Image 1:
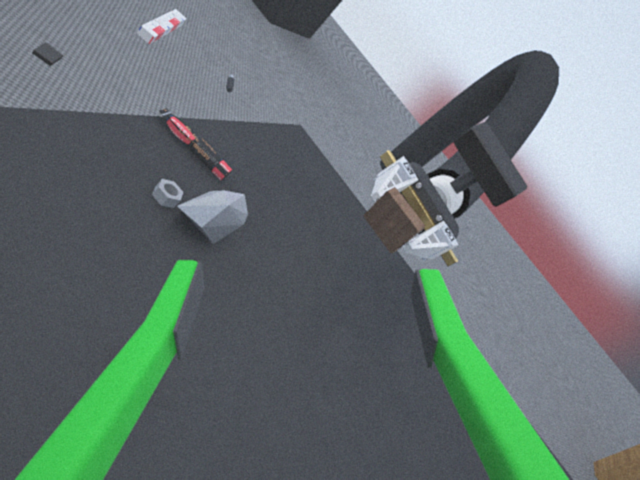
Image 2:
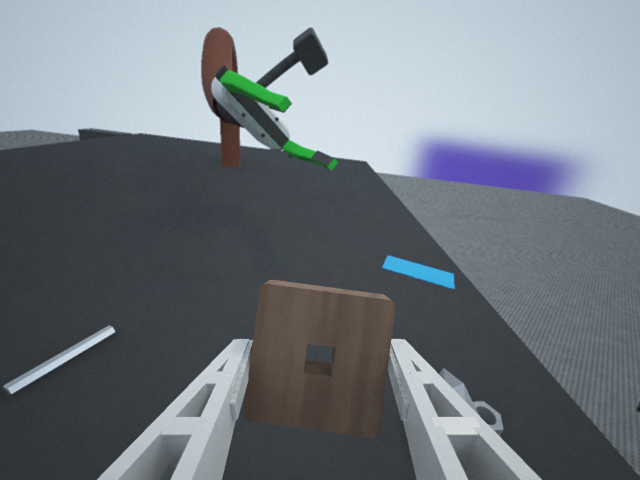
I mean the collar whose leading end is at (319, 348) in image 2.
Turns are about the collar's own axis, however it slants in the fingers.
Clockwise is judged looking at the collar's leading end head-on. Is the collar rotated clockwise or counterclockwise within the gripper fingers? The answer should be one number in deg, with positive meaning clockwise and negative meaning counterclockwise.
-8
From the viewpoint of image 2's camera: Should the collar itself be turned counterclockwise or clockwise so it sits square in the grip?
Counterclockwise
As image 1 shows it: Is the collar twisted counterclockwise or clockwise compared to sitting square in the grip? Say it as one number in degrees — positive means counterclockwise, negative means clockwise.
8
